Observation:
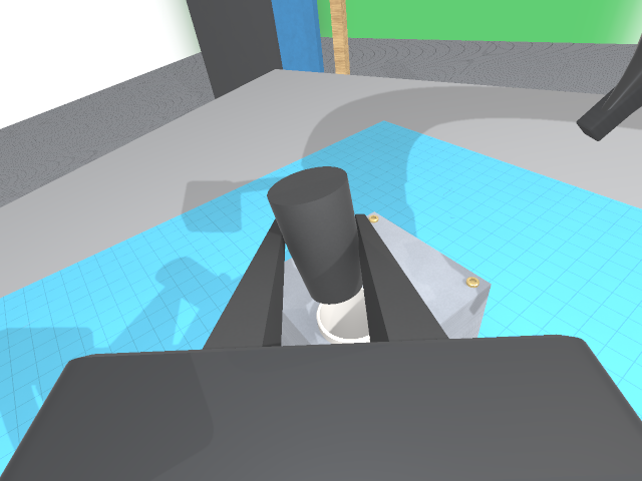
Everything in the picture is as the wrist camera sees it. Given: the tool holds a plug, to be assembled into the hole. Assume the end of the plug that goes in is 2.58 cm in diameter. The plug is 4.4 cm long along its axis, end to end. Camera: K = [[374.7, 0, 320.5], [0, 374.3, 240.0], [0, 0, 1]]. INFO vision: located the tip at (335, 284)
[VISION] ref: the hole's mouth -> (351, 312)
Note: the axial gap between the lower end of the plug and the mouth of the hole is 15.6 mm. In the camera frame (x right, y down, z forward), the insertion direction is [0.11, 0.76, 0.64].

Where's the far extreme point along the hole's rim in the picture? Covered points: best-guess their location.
(348, 288)
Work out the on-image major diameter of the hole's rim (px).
64
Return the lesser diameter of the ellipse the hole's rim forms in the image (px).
51
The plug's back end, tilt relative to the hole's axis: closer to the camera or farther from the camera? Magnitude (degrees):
8° farther
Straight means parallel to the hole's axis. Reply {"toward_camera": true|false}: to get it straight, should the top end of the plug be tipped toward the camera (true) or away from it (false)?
{"toward_camera": true}
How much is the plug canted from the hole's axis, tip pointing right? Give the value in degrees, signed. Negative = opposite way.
+7
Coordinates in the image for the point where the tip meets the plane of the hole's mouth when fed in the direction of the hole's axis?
(339, 310)
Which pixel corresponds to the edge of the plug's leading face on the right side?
(363, 279)
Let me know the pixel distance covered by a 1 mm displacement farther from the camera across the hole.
1.9
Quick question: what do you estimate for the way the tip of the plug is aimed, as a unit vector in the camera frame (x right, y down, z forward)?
[0.24, 0.82, 0.52]
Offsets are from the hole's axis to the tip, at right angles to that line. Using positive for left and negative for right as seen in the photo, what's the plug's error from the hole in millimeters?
+5.0 mm
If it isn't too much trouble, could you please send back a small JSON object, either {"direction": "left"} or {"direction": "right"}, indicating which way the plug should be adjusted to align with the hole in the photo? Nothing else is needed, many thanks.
{"direction": "right"}
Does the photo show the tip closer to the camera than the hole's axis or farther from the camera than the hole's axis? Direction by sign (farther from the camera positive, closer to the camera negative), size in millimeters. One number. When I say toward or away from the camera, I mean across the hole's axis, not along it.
+1.5
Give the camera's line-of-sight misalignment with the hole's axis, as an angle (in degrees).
39
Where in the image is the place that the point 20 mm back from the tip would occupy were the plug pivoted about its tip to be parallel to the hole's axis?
(331, 246)
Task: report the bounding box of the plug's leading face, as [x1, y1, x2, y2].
[309, 267, 363, 304]
